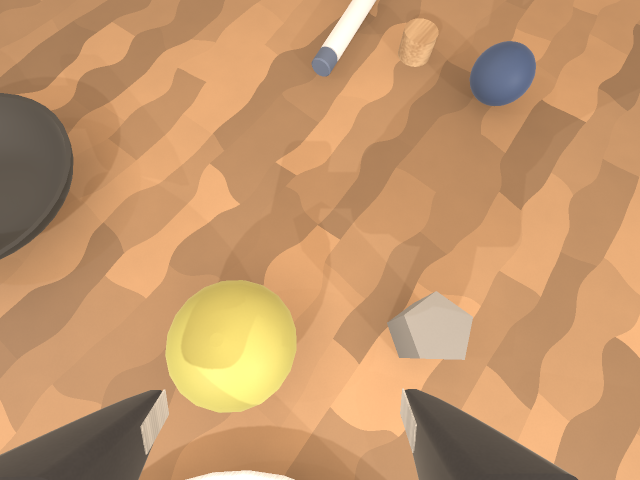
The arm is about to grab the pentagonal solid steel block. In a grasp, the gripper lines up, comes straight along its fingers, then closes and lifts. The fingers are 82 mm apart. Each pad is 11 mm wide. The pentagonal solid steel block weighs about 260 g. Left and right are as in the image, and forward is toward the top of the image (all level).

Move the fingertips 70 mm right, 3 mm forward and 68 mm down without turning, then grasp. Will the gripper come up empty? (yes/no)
yes
